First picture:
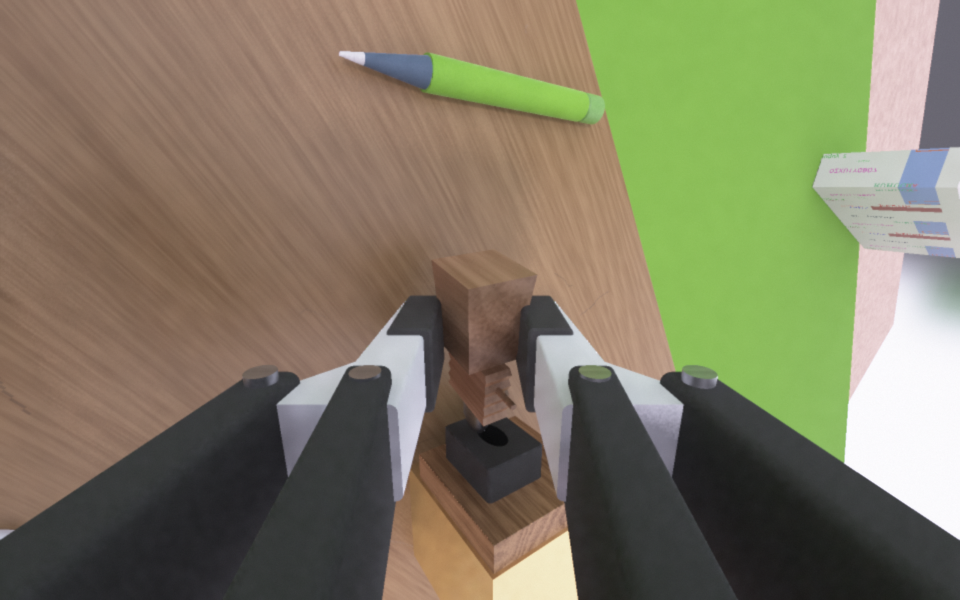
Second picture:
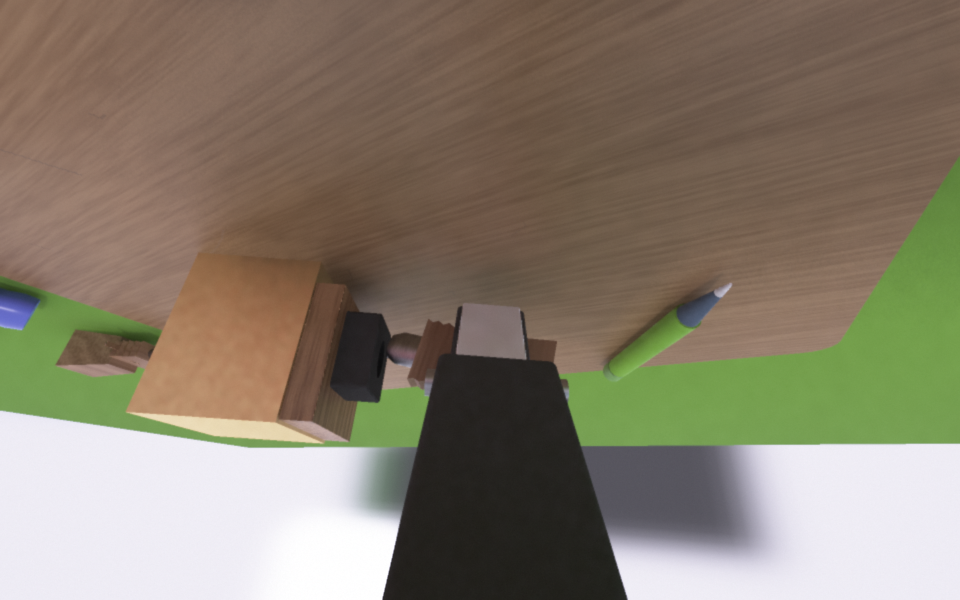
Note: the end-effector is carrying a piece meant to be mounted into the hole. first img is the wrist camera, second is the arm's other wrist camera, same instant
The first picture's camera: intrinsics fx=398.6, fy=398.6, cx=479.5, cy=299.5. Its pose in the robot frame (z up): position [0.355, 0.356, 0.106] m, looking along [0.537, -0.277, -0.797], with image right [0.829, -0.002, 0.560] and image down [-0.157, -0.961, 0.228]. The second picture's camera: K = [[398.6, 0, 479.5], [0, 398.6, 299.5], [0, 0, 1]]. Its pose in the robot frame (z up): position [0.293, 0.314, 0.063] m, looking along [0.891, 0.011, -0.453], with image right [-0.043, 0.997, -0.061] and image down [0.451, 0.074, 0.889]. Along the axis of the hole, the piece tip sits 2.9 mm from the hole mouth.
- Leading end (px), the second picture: (390, 345)
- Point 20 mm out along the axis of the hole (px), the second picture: (443, 363)
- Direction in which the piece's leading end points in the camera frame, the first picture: [-0.04, 0.89, 0.45]
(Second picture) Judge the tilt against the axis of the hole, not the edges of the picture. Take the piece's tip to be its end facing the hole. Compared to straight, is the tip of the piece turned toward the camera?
No
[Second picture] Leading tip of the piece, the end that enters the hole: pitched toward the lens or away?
Away
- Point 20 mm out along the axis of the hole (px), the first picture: (492, 372)
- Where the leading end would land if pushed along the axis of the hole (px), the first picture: (475, 433)
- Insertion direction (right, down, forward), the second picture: [-1.00, -0.07, -0.01]
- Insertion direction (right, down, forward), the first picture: [0.00, 0.96, 0.28]
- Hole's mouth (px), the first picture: (492, 434)
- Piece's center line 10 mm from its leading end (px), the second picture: (420, 352)
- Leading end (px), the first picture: (475, 424)
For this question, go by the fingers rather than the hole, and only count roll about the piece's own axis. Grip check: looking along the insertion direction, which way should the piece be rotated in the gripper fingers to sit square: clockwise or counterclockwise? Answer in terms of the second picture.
Clockwise
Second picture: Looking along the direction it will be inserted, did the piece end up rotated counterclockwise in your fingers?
Yes
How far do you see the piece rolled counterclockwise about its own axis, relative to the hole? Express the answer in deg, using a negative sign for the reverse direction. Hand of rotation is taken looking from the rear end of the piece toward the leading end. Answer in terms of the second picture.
-3
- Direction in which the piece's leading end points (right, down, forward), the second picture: [-0.97, -0.20, 0.13]
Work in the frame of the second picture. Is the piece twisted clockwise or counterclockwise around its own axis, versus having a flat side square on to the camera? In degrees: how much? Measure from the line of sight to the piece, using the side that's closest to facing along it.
Clockwise, 21°
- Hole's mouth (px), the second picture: (380, 359)
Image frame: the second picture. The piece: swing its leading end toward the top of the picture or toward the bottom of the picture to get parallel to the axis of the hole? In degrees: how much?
Down, 9°
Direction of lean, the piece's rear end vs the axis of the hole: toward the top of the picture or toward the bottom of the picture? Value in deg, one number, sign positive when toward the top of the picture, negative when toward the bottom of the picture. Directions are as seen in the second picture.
-9
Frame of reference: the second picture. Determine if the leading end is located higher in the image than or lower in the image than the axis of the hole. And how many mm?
Higher, 4.4 mm
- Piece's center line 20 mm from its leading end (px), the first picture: (478, 368)
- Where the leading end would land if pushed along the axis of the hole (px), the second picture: (380, 344)
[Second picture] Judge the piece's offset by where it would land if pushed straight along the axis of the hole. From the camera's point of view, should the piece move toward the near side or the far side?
Toward the far side.
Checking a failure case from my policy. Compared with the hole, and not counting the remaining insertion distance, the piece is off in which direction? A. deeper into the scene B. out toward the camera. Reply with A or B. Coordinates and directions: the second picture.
B
